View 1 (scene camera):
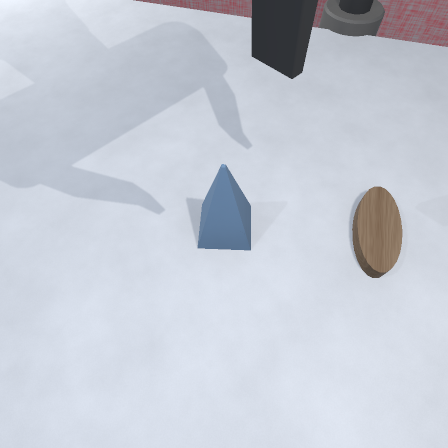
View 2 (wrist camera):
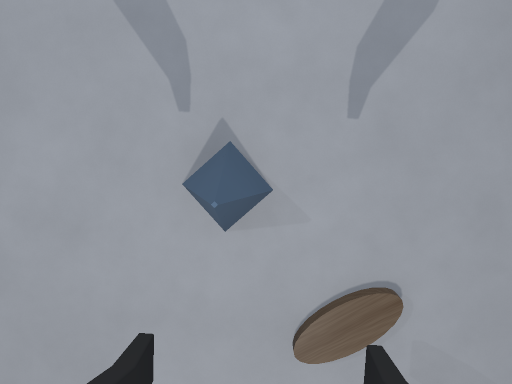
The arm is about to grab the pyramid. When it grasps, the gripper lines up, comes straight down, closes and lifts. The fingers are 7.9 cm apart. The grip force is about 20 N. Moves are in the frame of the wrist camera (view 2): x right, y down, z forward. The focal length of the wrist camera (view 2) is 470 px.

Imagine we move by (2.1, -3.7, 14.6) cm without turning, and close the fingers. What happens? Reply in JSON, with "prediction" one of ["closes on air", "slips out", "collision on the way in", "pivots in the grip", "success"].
{"prediction": "collision on the way in"}

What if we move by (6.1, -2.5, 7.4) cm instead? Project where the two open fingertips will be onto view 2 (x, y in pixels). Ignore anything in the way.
(298, 262) and (447, 269)

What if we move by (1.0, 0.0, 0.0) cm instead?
(181, 357) and (392, 368)

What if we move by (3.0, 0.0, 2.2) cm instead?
(236, 340) and (424, 350)

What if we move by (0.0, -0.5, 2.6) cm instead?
(166, 324) and (350, 334)

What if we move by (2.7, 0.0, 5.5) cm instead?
(233, 318) and (394, 326)
